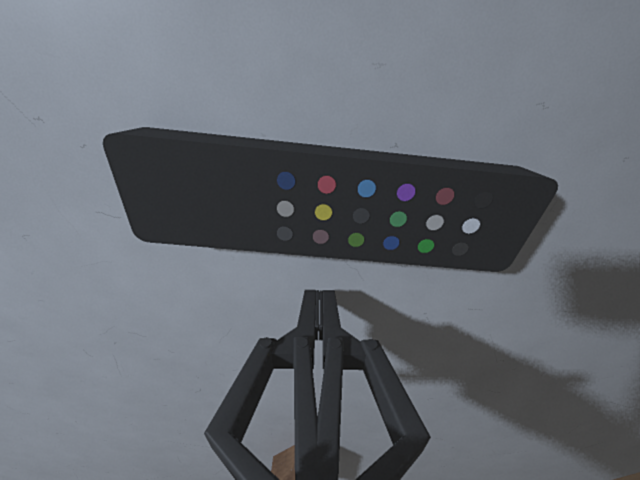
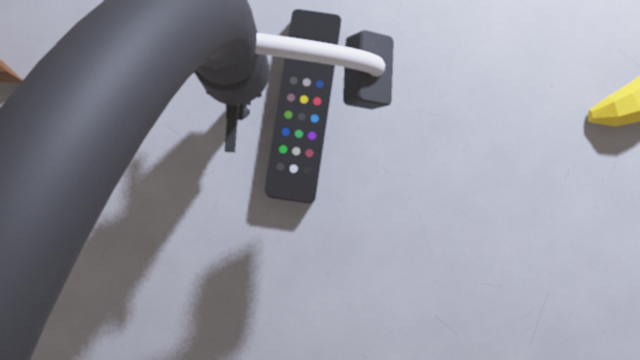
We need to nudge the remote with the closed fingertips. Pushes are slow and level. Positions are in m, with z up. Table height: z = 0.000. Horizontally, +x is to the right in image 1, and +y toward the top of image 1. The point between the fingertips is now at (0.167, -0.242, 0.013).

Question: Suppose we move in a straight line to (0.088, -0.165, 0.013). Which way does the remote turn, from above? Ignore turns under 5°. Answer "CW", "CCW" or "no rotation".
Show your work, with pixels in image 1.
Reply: The push goes from (319, 296) to (116, 150).
In image 1, it goes mostly left.
The center of mass is at (332, 204).
The push's line passes below the center of mass.
Pushing left, below the center of mass, turns it clockwise.
Answer: CW

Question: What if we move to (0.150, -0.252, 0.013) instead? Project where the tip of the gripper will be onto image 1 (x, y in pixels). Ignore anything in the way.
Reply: (290, 309)
